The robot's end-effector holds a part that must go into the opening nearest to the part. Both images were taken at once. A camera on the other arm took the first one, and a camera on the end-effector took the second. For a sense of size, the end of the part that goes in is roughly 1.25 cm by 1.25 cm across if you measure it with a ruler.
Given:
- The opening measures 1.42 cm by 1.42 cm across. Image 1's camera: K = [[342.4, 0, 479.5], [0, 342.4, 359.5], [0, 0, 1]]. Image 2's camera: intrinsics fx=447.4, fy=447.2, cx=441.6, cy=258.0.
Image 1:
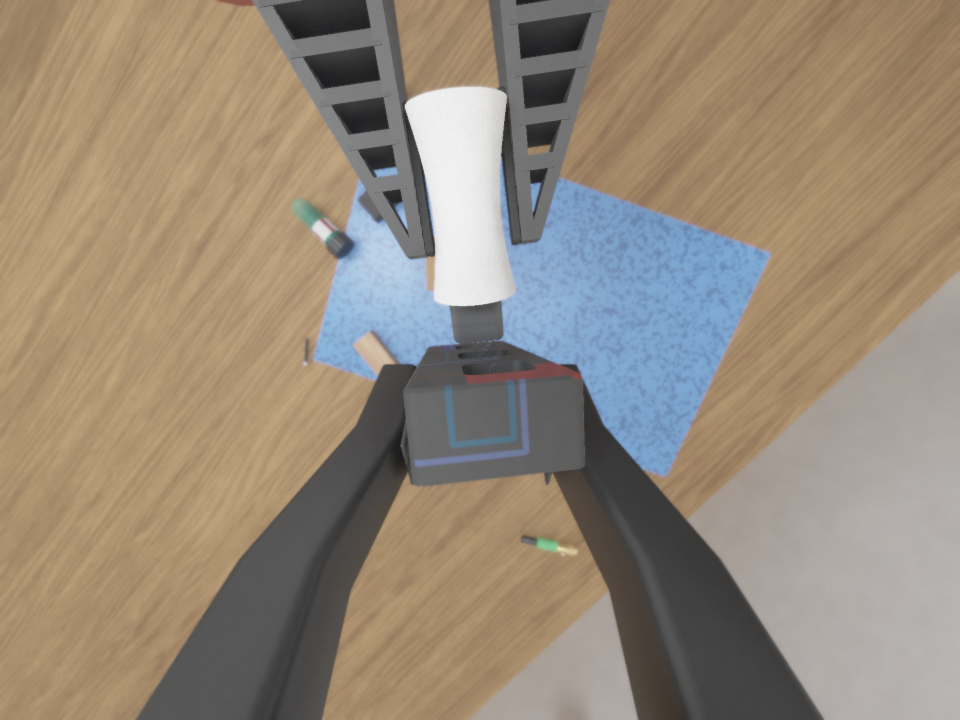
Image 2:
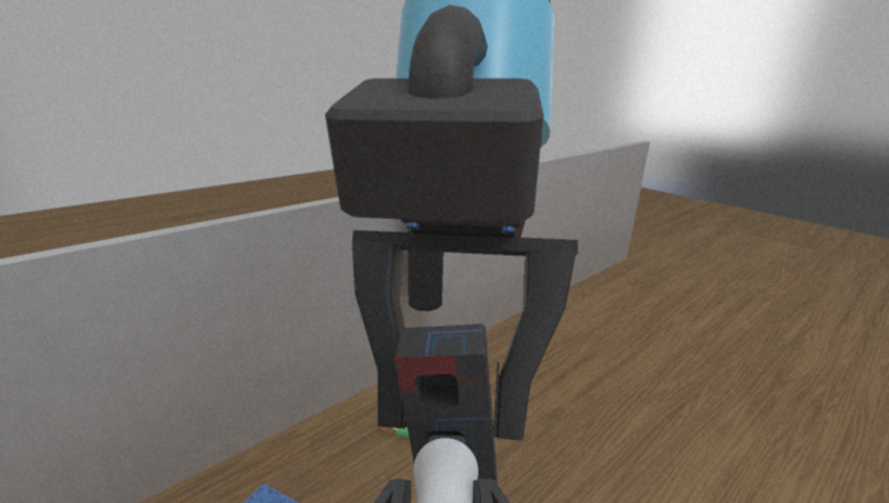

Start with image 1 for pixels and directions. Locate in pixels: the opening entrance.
[483, 353]
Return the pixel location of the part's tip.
[478, 333]
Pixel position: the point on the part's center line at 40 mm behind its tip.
[461, 155]
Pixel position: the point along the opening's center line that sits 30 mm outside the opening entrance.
[476, 239]
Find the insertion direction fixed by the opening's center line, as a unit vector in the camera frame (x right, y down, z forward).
[0.07, 0.99, 0.13]
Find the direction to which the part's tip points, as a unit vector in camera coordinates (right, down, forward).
[0.09, 0.90, 0.43]
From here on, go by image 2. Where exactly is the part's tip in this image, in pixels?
[446, 452]
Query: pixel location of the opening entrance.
[444, 445]
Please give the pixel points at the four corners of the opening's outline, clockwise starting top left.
[422, 431], [463, 430], [466, 459], [427, 460]
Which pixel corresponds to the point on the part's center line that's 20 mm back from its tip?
[444, 490]
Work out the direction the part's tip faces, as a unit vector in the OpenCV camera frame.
[0.04, -0.13, 0.99]
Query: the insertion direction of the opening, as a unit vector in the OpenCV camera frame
[0.06, -0.43, 0.90]
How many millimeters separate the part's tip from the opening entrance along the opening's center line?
5.9 mm
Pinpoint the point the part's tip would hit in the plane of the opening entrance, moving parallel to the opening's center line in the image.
[447, 438]
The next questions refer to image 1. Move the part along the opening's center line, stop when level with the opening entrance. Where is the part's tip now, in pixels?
[480, 355]
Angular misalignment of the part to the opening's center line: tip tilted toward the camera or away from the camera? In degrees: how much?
Away, 18 degrees
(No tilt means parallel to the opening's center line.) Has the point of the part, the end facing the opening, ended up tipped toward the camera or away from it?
Away from it
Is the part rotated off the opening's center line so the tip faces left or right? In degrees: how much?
Right, 1 degree
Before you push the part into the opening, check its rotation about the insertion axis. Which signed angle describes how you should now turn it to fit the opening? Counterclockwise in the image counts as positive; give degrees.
+6°
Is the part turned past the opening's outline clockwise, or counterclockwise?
clockwise
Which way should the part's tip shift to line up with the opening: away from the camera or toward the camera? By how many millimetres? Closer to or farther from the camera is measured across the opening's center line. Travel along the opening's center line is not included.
Away, 3.5 mm
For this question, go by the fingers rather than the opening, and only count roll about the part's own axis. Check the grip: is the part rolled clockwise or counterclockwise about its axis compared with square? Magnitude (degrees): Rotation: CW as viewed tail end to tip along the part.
Clockwise, 1 degree
